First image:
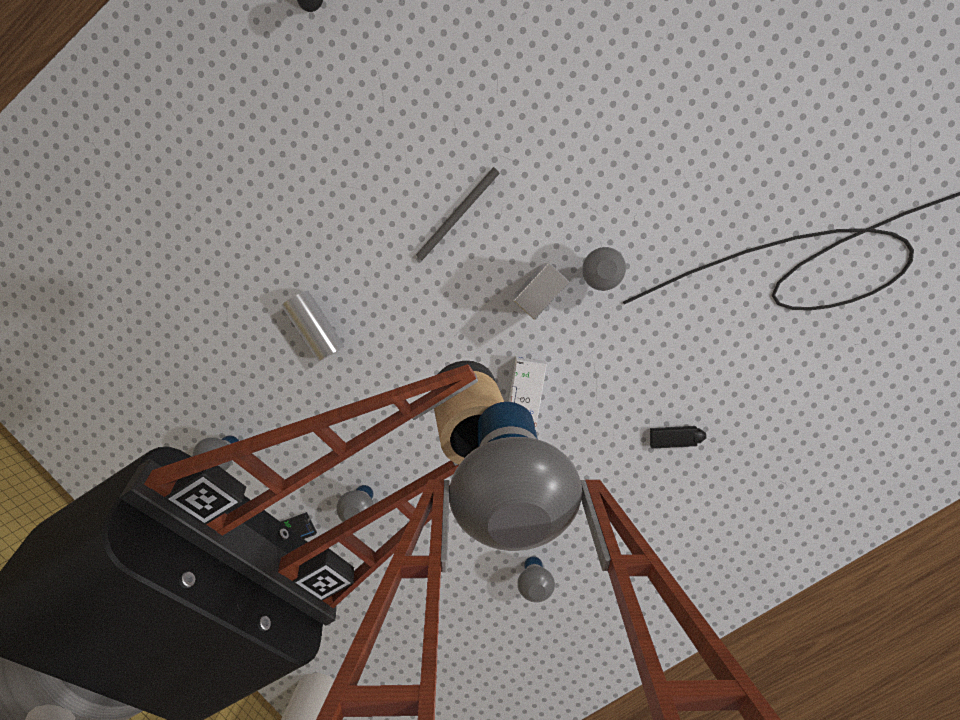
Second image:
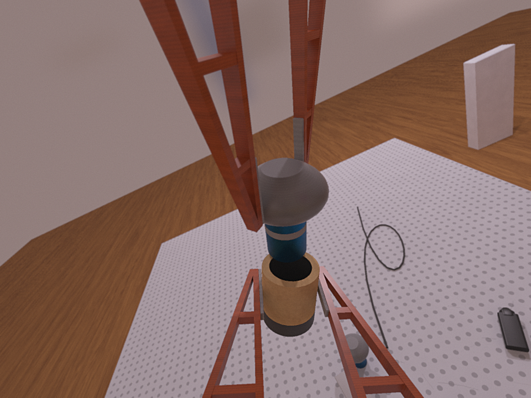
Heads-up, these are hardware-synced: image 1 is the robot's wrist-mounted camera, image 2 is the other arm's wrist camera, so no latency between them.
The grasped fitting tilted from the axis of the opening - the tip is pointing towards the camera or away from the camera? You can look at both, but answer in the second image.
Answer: away
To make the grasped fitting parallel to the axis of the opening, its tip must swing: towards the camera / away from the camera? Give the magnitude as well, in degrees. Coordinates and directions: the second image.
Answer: towards, 8°
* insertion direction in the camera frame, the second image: [0.01, 0.89, 0.46]
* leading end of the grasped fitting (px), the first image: (505, 423)
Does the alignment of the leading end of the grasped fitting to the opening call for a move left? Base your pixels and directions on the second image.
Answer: no
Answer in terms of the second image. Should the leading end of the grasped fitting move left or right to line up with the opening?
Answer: right
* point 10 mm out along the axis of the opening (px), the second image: (291, 247)
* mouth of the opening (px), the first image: (477, 437)
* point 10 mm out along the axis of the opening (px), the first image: (484, 457)
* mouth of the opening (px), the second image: (290, 266)
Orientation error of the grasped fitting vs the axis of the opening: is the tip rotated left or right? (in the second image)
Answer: right
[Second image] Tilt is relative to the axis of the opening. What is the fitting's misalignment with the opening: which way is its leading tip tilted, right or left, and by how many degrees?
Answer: Right, 4 degrees
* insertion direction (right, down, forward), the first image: [-0.18, -0.50, 0.85]
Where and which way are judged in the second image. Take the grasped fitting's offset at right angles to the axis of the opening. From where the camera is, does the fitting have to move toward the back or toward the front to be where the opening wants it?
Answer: front
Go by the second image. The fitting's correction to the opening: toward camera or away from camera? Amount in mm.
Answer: Toward camera, 10.2 mm.
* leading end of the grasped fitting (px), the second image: (287, 248)
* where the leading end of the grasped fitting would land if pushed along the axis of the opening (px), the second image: (287, 251)
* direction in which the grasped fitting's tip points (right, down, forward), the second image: [0.10, 0.81, 0.57]
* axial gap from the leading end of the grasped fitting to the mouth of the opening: 1.5 mm
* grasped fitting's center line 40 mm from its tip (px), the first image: (518, 518)
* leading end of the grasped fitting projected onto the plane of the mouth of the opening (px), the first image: (504, 421)
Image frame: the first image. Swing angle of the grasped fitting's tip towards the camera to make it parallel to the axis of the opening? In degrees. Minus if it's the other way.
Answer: 3
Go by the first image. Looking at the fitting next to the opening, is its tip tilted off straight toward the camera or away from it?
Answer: Its tip is tilted off away from the camera.
